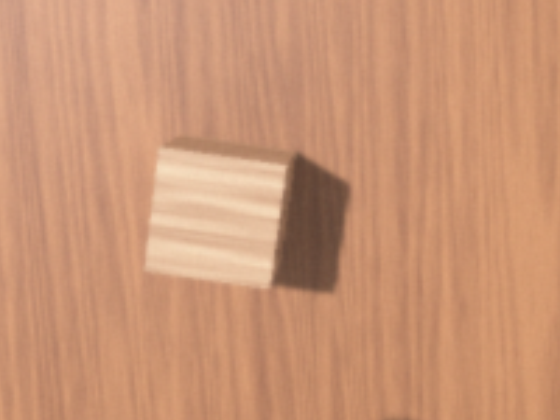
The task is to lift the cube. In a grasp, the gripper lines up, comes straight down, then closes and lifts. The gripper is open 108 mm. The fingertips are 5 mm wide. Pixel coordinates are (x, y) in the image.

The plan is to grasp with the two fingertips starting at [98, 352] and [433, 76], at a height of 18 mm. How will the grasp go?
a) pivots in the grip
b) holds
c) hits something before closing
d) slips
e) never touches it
d
